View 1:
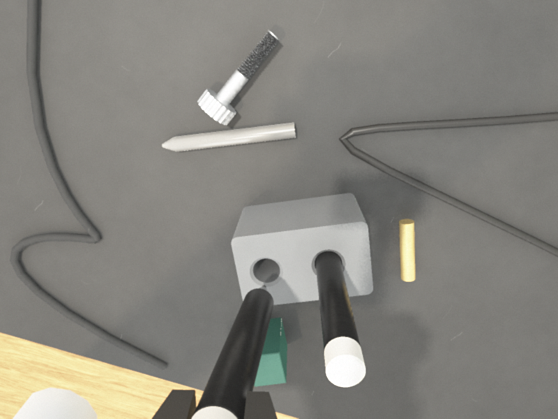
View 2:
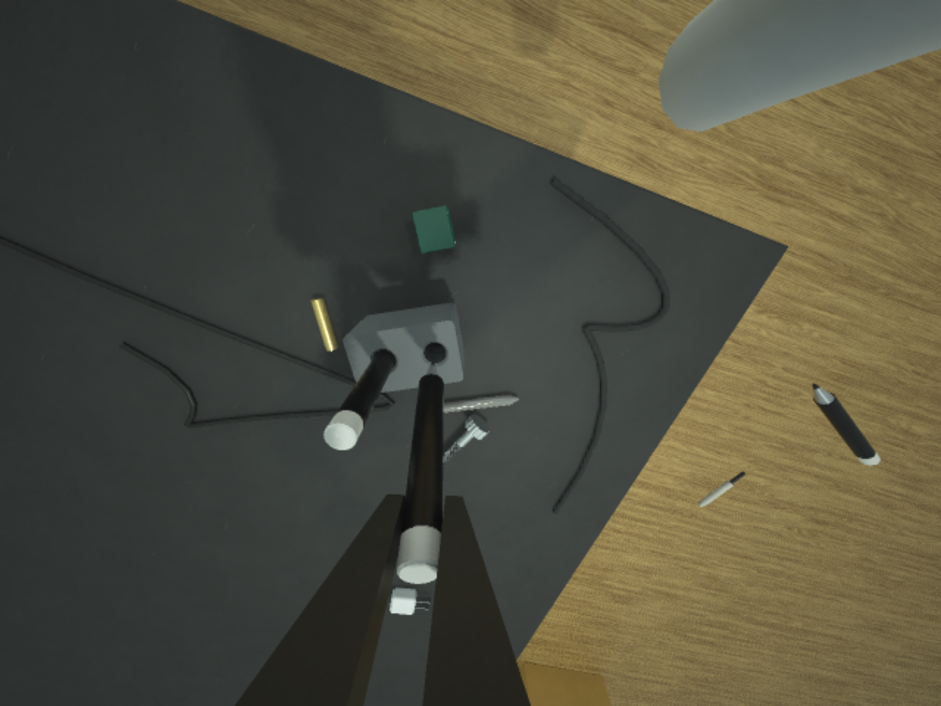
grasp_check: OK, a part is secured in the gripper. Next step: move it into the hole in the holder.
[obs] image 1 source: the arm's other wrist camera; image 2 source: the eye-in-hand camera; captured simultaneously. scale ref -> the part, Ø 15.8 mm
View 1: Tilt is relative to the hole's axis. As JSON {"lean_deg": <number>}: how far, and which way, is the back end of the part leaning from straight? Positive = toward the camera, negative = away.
{"lean_deg": 9}

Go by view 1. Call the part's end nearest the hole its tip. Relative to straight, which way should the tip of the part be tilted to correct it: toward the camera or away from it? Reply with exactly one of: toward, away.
toward

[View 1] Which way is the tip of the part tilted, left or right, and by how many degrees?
Right, 4 degrees
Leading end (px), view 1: (264, 286)
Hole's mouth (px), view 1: (266, 272)
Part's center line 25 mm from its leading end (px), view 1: (258, 303)
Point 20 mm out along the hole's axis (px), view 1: (264, 288)
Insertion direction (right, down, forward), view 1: [0.04, -0.34, 0.94]
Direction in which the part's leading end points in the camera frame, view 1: [0.08, -0.17, 0.98]
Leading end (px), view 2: (432, 363)
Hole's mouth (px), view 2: (434, 353)
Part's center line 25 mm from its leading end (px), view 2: (431, 384)
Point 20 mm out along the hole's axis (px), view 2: (432, 364)
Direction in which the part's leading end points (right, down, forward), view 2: [-0.06, -0.53, 0.85]
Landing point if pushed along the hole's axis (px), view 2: (434, 353)
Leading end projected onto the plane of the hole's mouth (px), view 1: (266, 272)
